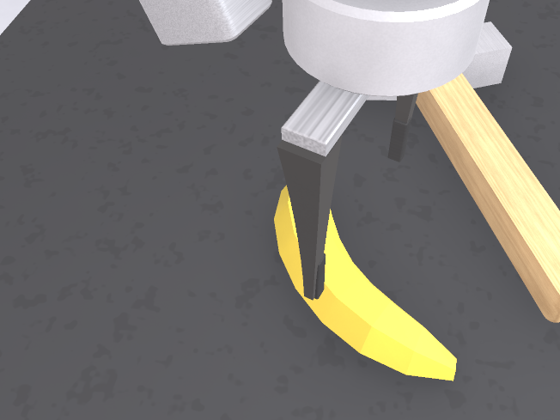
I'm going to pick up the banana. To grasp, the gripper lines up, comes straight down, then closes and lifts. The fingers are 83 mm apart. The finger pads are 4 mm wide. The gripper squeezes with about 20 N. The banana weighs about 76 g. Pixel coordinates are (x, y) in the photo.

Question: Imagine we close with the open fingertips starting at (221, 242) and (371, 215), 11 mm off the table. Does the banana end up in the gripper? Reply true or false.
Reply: true
